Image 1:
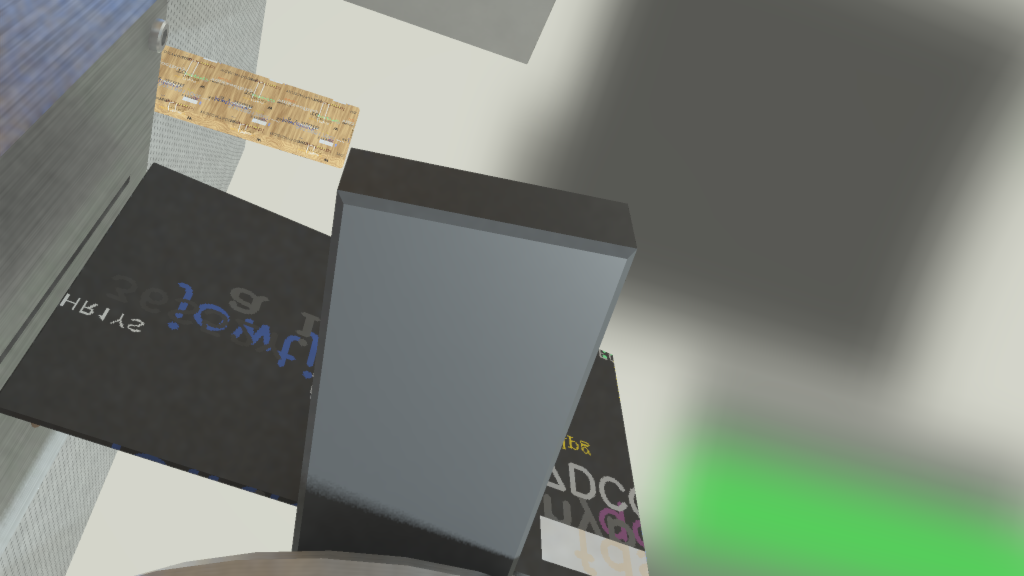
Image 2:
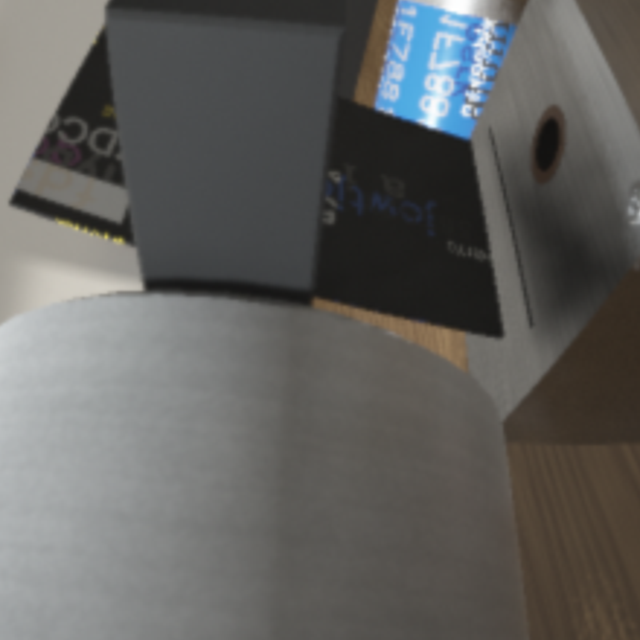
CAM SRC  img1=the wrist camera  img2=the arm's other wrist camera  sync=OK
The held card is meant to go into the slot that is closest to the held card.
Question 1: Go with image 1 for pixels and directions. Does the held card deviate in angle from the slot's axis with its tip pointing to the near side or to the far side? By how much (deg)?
5.9° to the near side
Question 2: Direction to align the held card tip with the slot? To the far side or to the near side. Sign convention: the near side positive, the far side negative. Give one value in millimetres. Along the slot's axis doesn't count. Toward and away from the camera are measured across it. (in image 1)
-3
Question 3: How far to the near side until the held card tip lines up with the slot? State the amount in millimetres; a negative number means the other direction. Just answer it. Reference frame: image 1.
-3
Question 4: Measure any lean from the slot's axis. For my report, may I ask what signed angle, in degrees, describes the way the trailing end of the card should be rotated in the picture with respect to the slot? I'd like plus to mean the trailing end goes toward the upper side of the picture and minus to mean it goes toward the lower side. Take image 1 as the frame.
+6.2°
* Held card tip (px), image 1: (86, 262)
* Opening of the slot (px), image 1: (58, 277)
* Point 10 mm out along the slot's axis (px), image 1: (135, 297)
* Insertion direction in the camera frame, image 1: [-0.94, -0.27, -0.21]
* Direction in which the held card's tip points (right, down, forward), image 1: [-0.88, -0.38, -0.30]
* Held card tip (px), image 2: (486, 227)
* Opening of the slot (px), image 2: (509, 215)
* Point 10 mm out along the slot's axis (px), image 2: (462, 208)
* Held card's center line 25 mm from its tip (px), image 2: (373, 195)
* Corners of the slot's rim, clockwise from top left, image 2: (491, 128), (532, 320), (529, 325), (489, 133)
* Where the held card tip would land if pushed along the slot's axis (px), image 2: (501, 229)
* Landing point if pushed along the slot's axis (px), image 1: (59, 255)
